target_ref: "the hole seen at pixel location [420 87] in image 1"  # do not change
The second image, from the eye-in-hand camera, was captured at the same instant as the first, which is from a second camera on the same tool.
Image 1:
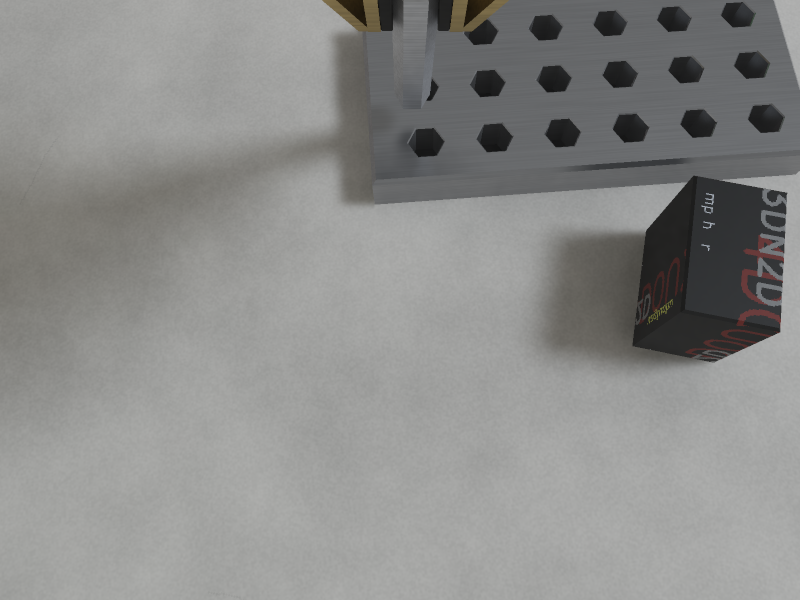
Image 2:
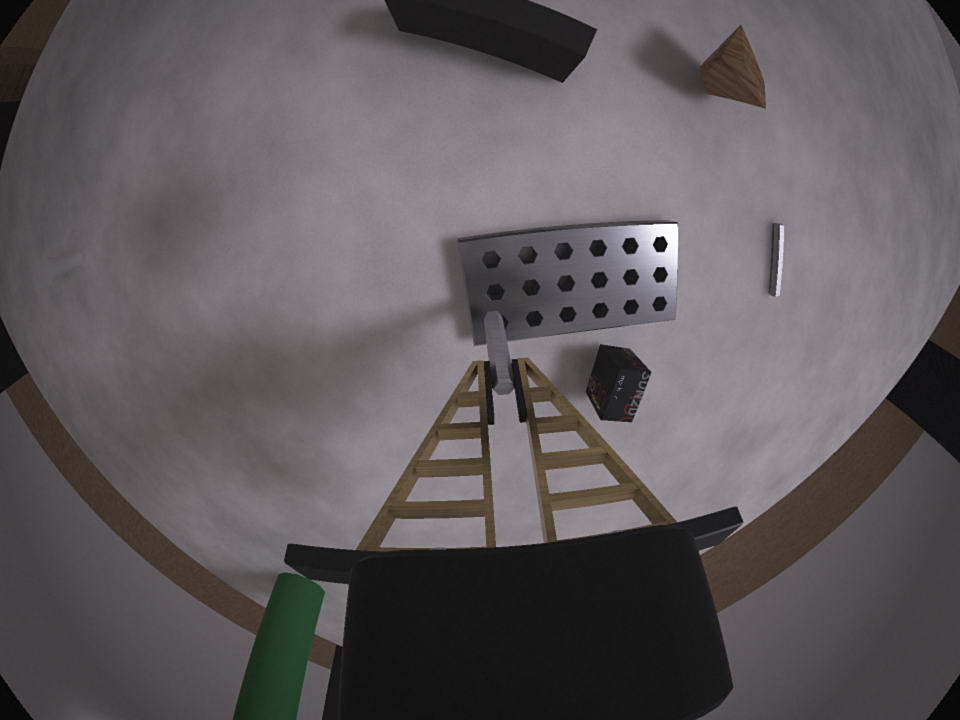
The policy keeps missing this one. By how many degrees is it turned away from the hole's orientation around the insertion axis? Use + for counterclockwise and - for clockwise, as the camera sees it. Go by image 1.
-5°
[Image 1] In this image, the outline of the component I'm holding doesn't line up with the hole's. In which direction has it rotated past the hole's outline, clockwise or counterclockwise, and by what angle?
Clockwise, 5°.
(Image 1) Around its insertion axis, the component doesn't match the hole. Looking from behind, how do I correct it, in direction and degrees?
Counter-clockwise by 5°
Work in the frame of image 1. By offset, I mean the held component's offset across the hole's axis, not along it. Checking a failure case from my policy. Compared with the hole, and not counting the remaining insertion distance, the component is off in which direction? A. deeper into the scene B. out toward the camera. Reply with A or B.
B
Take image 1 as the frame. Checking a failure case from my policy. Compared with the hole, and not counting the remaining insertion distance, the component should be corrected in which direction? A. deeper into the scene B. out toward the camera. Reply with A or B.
A
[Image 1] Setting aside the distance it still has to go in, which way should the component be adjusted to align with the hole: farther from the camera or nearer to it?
Farther
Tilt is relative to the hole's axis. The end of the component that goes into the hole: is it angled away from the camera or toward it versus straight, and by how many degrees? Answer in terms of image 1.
Away from the camera, 12°
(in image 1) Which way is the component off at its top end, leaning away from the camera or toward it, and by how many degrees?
Toward the camera, 12°
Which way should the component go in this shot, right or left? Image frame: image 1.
It should go right.
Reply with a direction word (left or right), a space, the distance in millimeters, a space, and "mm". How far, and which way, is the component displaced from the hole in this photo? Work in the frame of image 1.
left 2.2 mm
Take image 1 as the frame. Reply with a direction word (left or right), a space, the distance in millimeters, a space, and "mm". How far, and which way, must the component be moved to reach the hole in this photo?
right 2.2 mm
